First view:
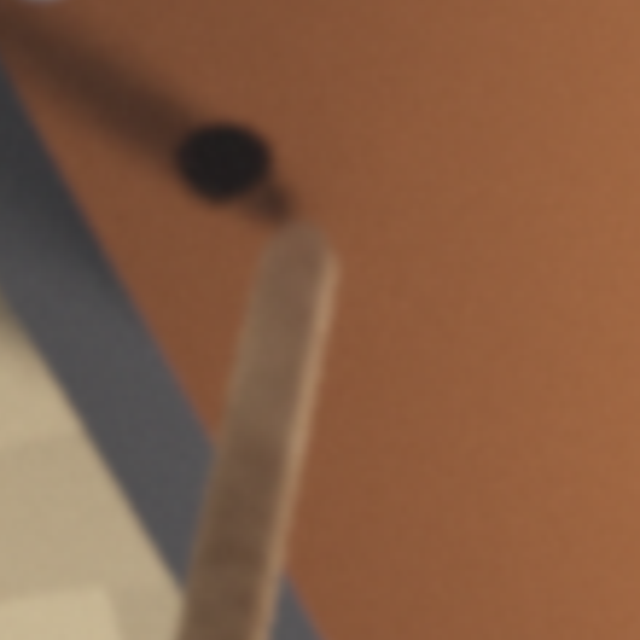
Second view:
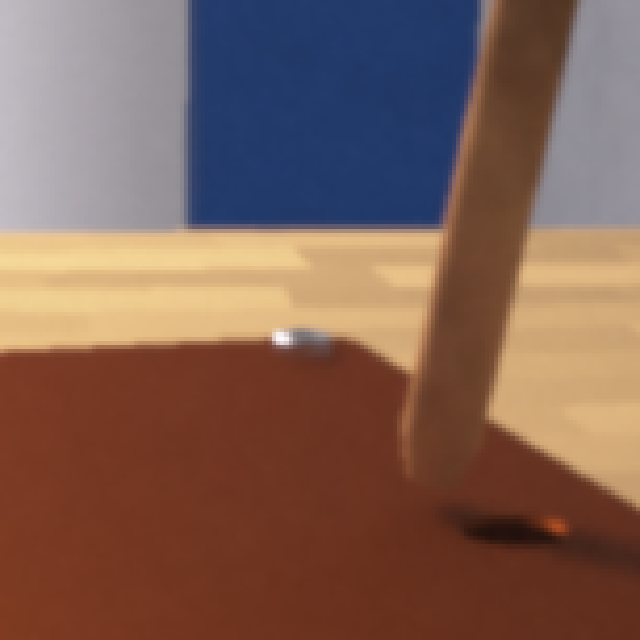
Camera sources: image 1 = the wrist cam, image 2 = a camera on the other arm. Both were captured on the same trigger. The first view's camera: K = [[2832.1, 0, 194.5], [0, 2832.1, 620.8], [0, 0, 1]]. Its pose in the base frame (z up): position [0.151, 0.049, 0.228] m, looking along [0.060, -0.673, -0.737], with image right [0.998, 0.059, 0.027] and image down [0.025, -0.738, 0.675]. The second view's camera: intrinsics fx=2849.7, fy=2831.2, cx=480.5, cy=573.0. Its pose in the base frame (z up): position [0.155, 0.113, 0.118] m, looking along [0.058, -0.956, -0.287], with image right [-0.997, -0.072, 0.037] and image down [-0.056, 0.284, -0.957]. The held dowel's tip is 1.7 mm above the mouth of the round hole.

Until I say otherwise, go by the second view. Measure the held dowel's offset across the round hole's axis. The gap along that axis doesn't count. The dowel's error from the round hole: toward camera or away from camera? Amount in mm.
Away from camera, 5 mm.
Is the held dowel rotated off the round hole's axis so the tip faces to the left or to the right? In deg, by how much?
10° left
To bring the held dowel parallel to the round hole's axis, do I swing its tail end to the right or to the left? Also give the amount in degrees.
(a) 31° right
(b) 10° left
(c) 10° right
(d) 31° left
b
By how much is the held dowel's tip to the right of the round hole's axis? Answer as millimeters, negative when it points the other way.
-5
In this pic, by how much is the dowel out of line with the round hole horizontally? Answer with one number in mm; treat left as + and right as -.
+5 mm
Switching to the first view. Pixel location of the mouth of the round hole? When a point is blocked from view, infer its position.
(223, 165)
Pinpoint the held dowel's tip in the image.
(302, 240)
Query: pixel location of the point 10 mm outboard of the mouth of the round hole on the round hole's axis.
(229, 253)
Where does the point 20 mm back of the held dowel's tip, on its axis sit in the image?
(264, 425)
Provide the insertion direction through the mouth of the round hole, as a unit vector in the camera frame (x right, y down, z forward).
[-0.03, -0.67, 0.74]
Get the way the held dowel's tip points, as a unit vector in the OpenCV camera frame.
[0.15, -0.66, 0.73]
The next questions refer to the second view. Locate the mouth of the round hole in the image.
(514, 530)
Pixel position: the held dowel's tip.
(432, 479)
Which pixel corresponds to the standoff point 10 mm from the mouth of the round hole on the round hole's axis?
(521, 370)
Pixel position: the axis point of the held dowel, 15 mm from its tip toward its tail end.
(482, 248)
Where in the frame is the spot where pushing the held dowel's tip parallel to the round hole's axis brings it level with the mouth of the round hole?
(431, 505)
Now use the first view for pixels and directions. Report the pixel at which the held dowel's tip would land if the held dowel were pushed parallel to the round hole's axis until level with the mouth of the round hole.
(301, 226)
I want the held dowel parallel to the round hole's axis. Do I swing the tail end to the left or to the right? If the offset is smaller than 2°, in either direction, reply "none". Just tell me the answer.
Right
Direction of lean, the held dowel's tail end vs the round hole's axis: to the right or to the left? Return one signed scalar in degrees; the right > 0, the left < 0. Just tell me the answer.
-10
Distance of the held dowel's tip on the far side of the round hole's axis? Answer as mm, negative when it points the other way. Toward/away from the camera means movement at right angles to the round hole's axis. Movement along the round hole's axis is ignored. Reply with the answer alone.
5
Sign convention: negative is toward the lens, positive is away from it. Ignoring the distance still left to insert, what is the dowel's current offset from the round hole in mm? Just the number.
5
